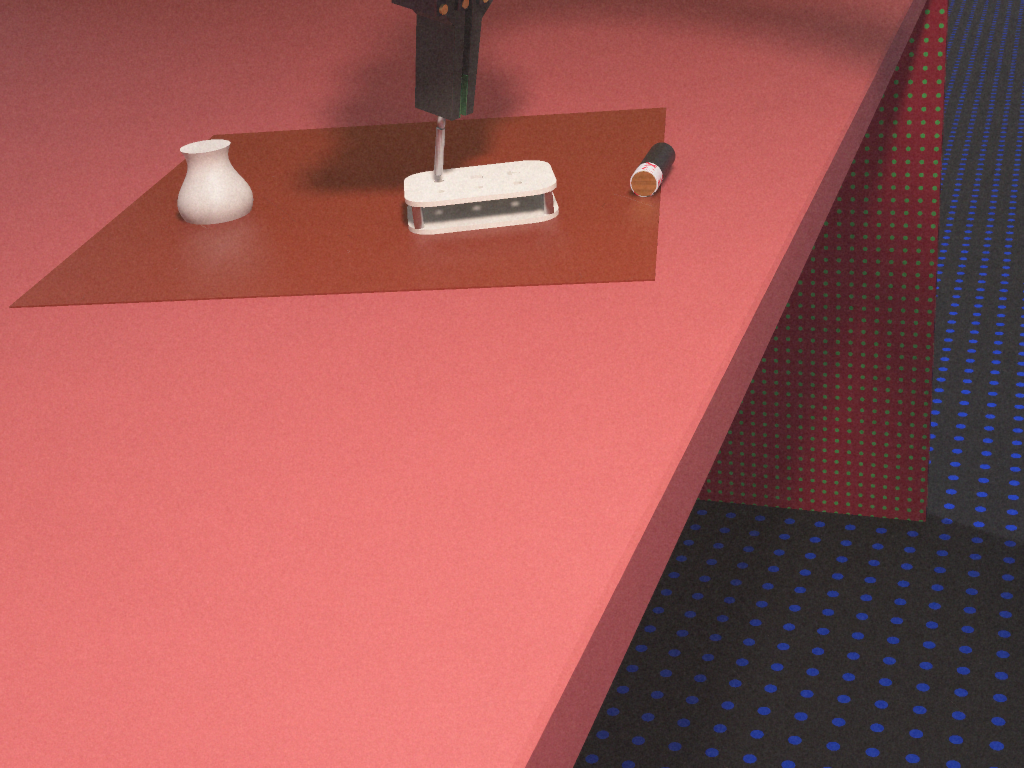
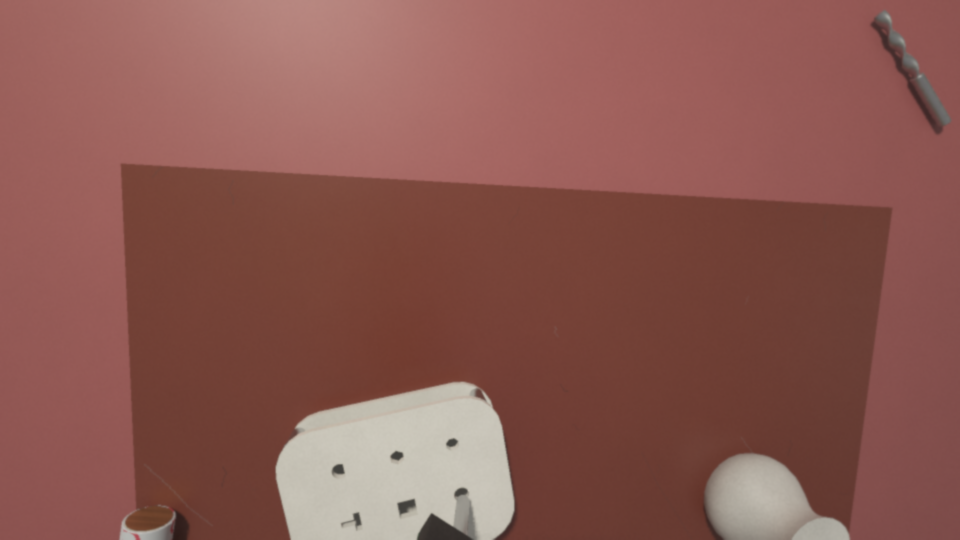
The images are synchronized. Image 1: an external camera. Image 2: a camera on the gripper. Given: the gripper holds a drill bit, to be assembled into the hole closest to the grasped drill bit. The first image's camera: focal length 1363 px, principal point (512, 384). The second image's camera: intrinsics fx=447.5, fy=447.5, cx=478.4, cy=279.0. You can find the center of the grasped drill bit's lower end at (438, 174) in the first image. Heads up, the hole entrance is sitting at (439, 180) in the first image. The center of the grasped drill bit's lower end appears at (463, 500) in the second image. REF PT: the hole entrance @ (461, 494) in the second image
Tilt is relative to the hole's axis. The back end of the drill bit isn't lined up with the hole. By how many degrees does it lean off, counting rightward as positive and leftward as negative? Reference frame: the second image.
-9°
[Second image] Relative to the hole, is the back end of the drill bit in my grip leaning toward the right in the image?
No
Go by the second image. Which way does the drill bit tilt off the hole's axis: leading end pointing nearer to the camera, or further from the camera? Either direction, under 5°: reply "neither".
Further
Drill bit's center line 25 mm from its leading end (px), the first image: (440, 126)
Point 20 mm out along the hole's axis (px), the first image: (434, 141)
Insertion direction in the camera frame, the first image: [0.09, 0.90, 0.42]
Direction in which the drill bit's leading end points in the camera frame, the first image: [-0.08, 0.85, 0.53]
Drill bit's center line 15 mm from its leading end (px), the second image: (460, 525)
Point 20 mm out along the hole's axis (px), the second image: (470, 533)
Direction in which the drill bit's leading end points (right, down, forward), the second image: [0.01, 0.00, 1.00]
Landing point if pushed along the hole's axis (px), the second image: (461, 495)
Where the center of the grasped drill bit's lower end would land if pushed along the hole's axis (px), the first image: (439, 180)
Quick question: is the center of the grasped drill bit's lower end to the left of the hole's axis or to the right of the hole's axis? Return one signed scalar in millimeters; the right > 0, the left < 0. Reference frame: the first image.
0.0
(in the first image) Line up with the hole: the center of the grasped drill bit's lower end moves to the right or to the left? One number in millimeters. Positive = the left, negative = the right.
0.0
